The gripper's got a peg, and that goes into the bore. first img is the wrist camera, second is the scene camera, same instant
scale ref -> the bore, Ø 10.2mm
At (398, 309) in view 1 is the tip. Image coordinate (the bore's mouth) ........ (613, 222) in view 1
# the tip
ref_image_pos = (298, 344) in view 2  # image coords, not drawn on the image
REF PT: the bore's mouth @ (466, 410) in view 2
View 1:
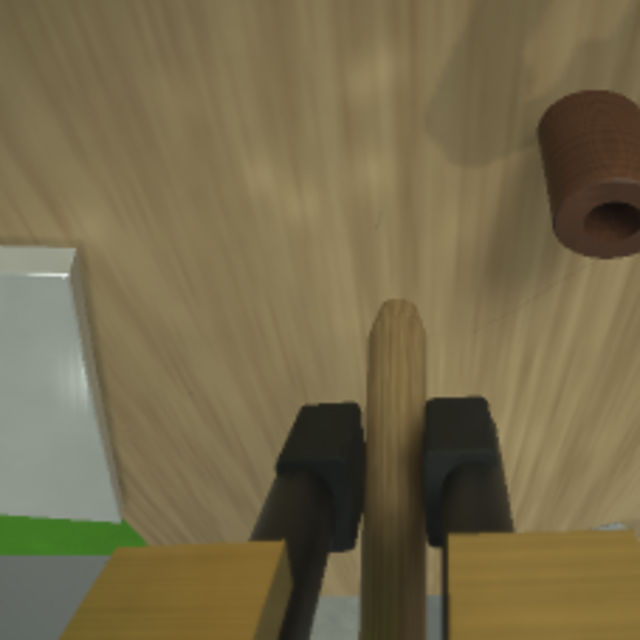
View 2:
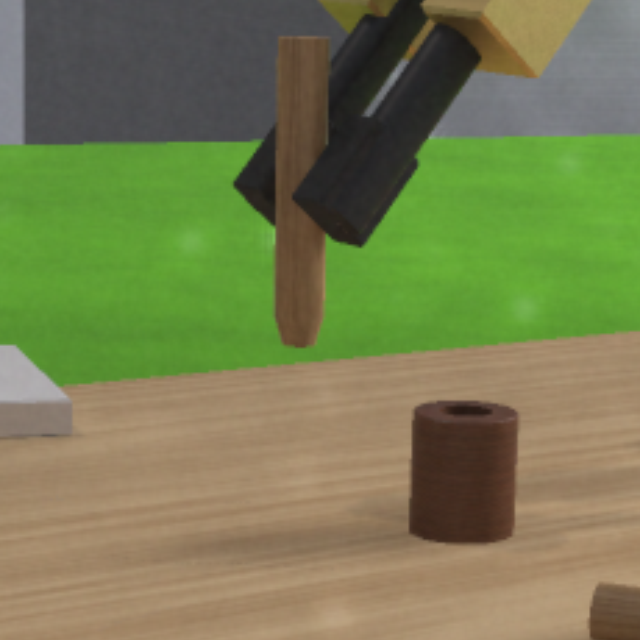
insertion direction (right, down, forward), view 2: [-0.06, 0.98, 0.18]
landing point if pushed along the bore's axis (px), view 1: (398, 274)
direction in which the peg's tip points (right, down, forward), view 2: [-0.05, 0.98, 0.17]

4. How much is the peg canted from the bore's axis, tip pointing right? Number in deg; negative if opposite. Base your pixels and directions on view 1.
1

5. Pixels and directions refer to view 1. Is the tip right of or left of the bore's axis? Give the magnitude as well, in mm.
left, 38 mm
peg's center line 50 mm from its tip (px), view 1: (393, 587)
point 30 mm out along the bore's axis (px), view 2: (472, 257)
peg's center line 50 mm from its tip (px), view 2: (302, 92)
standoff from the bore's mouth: 8 mm

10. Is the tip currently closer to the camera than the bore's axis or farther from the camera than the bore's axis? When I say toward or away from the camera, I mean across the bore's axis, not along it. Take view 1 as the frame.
farther

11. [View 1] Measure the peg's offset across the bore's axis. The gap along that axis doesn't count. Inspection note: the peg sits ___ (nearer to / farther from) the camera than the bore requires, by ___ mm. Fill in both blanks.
Farther from, 9 mm
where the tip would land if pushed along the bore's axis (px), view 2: (297, 383)
